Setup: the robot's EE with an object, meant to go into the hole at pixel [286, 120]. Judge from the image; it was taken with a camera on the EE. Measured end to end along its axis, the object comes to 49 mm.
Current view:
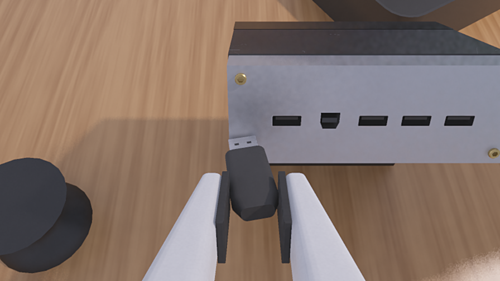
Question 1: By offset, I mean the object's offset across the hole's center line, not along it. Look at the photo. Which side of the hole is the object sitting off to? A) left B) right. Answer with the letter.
A
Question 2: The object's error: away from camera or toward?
Away from the camera.
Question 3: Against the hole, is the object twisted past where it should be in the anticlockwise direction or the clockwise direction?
anticlockwise
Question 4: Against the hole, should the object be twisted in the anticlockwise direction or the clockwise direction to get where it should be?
clockwise
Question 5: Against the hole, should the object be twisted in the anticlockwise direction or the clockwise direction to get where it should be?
clockwise
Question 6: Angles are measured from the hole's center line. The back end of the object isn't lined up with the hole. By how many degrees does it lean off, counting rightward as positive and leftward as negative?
+7°
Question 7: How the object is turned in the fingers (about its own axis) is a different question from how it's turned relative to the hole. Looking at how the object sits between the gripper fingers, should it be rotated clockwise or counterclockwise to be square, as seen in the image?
Clockwise
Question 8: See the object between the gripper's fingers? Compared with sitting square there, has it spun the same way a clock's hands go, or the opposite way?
It has spun the opposite way to a clock's hands, by 6°.
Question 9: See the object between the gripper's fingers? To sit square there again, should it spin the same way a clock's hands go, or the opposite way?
It should spin the same way as a clock's hands, by 6°.
